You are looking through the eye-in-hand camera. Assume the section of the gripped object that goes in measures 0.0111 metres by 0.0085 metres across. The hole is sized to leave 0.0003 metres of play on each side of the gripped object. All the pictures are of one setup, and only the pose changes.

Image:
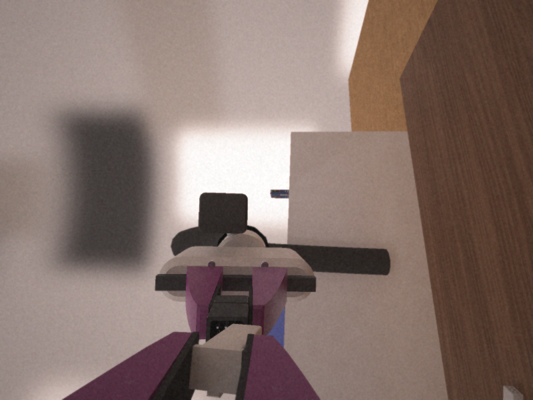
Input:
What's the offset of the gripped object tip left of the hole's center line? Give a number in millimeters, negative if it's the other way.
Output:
-7.0

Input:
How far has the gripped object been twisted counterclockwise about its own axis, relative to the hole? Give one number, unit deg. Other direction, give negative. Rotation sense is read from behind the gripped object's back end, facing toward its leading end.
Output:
0

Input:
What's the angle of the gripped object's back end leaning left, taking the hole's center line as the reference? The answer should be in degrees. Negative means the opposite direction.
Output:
14

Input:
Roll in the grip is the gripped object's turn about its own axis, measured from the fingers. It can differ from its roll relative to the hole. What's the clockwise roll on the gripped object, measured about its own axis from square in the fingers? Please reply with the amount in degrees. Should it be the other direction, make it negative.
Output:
0

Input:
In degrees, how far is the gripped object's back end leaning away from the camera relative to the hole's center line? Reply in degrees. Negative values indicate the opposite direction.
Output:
-11

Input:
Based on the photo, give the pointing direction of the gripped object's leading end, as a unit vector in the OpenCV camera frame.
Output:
[0.15, 0.27, 0.95]

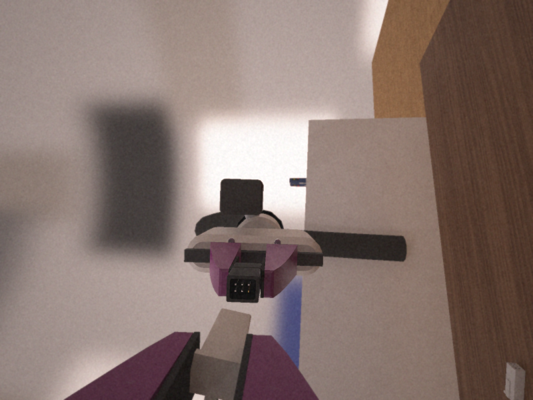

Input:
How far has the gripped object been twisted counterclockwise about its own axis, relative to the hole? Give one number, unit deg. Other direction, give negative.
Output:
-11

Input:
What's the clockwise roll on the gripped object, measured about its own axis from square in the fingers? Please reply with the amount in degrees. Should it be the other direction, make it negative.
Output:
11

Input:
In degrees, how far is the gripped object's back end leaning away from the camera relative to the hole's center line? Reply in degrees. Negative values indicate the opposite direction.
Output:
-3

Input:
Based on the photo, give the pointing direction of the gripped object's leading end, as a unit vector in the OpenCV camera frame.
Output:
[0.00, 0.05, 1.00]
